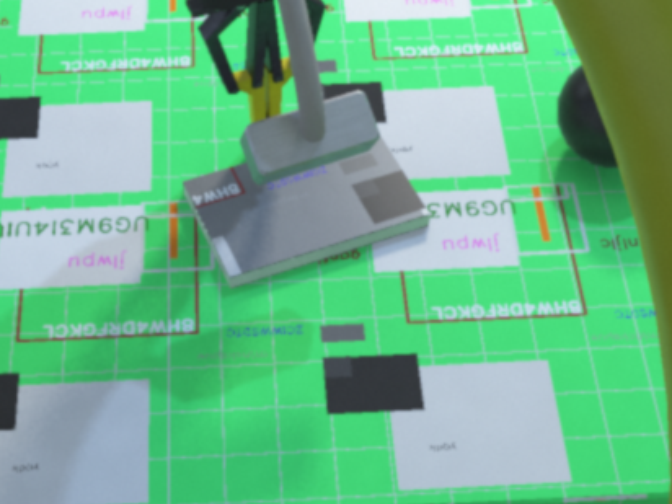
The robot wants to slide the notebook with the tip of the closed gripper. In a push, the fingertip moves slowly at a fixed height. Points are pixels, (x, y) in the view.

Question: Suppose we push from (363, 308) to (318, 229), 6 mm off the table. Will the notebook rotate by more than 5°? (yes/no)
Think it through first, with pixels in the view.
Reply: In the view, it goes mostly up.
The center of mass is at (304, 203).
The push's line passes through the center of mass.
Pushing up, through the center of mass, slides it with almost no turn.
Answer: no
